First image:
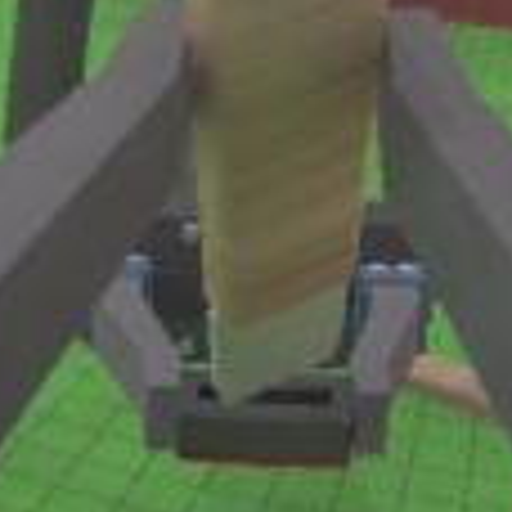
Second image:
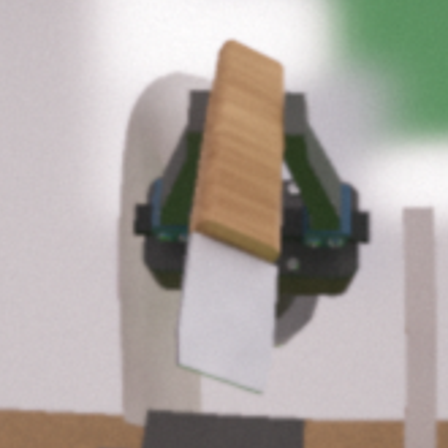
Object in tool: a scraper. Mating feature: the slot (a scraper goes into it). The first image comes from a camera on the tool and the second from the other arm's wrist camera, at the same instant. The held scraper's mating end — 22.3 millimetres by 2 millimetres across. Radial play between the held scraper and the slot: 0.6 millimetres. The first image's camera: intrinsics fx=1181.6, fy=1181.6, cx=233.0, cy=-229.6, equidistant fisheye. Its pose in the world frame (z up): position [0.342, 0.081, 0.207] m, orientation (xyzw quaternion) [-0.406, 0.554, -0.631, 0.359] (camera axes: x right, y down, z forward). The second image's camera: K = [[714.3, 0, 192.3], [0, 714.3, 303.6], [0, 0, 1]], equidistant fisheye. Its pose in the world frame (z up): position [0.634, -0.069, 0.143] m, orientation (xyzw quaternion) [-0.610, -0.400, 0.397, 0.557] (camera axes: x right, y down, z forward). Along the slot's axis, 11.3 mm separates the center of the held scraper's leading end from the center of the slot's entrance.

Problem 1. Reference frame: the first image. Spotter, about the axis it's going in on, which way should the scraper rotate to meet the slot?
Clockwise

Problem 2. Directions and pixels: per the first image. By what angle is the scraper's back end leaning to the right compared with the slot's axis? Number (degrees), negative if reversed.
0

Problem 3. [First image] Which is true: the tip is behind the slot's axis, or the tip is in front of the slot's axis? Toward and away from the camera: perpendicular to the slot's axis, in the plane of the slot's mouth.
in front

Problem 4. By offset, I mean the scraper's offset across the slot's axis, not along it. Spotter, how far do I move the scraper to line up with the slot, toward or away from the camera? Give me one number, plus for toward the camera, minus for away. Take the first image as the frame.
-1.4 mm

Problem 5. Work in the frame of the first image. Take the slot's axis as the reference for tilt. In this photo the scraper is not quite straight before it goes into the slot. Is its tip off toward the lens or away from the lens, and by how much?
Toward the lens, 3°

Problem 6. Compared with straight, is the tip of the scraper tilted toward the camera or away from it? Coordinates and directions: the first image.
The tip is tilted 3° toward the camera.

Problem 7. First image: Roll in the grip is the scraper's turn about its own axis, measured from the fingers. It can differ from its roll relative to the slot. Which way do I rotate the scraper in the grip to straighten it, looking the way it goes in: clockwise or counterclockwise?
clockwise

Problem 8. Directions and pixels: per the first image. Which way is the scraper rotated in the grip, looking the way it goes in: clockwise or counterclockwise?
counterclockwise

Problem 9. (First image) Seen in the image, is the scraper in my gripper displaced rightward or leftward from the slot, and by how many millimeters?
Rightward, 1.9 mm

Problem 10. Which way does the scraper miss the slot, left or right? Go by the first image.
right

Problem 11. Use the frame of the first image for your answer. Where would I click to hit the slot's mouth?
(265, 395)

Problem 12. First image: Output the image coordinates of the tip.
(277, 380)

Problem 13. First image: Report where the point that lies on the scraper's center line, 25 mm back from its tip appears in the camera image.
(279, 312)

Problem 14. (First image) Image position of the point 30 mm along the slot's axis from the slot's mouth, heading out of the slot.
(268, 329)

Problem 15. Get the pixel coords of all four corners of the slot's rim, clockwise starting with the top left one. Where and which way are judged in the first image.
(199, 383), (333, 389), (332, 406), (197, 399)

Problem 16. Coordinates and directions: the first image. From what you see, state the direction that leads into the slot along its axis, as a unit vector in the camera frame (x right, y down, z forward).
[0.01, 0.77, 0.63]

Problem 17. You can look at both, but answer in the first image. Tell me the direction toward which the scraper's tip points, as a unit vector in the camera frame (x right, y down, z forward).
[0.02, 0.81, 0.59]

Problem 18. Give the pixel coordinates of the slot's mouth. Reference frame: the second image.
(226, 425)

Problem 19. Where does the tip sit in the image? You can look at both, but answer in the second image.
(221, 379)

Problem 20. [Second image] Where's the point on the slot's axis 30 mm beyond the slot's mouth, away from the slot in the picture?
(236, 305)

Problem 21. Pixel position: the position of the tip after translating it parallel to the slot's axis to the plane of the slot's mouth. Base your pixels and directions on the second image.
(216, 428)

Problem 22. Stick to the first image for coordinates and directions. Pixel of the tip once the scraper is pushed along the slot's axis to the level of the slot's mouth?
(275, 402)

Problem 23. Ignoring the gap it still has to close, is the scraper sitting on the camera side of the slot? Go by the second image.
No

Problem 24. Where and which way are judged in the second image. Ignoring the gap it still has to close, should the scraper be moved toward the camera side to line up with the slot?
Yes
